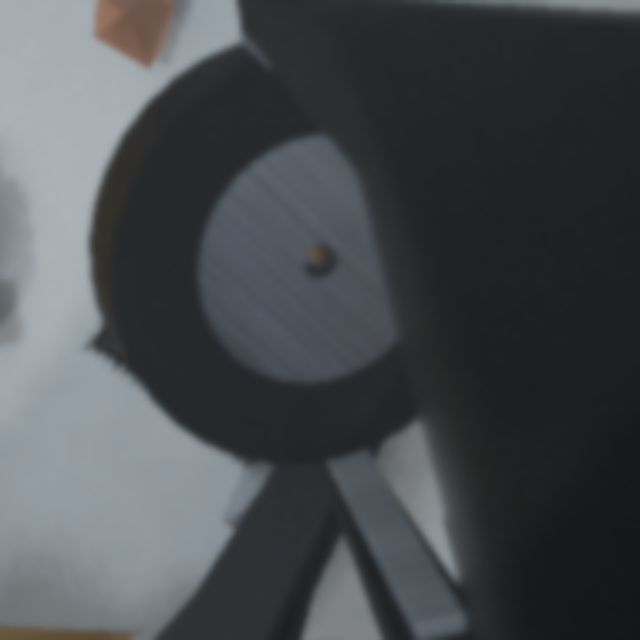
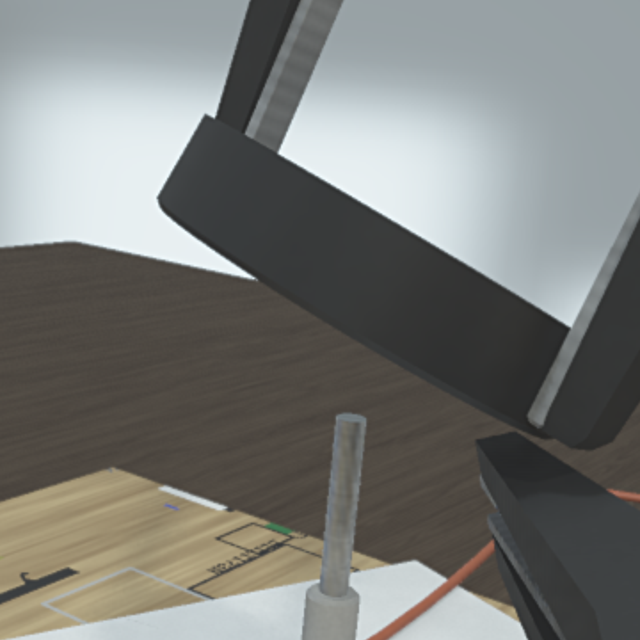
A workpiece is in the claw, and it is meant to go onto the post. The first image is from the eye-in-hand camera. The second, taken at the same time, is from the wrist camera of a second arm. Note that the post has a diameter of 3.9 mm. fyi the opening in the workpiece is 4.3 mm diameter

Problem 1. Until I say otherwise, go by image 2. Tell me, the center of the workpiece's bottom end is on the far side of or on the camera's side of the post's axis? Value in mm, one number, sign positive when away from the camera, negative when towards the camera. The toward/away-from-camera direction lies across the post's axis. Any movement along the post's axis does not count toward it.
-16.8
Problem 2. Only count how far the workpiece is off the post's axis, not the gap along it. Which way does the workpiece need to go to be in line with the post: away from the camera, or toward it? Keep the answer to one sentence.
It needs to go away from the camera.
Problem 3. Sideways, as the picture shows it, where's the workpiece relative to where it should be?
Too far left
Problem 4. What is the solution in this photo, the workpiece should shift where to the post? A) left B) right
B
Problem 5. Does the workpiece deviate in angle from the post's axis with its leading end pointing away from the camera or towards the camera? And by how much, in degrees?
7.5° towards
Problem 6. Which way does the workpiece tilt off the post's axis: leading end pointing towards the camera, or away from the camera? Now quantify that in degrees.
7.5° towards
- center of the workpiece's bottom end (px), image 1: [283, 233]
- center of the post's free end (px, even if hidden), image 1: [361, 124]
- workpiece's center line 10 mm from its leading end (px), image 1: [316, 257]
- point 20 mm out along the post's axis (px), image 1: [368, 133]
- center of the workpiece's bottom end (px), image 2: [354, 319]
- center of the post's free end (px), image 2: [351, 417]
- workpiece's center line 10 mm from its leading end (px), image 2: [399, 243]
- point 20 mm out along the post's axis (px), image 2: [367, 266]
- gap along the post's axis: 16.5 mm
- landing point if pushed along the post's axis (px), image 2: [340, 456]
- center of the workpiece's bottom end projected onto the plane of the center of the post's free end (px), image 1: [286, 215]
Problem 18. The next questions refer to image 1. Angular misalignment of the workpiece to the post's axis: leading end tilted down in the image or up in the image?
up
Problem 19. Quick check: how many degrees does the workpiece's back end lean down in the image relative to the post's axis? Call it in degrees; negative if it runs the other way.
8.5
